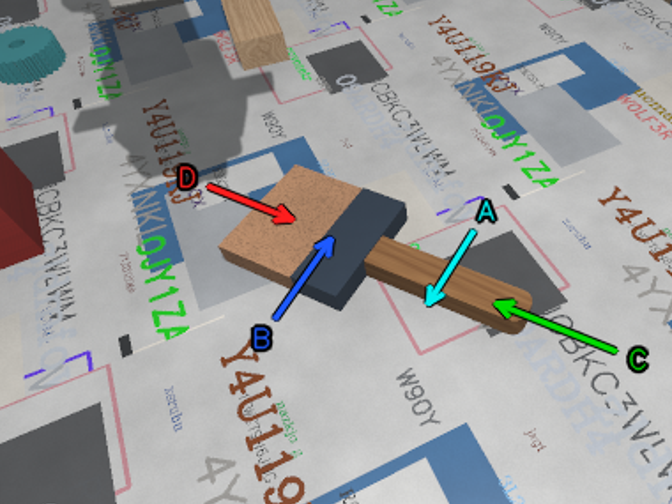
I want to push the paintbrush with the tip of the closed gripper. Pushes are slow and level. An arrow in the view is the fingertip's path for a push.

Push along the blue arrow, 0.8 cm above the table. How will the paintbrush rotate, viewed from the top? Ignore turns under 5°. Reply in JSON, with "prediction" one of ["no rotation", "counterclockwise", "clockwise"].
{"prediction": "clockwise"}
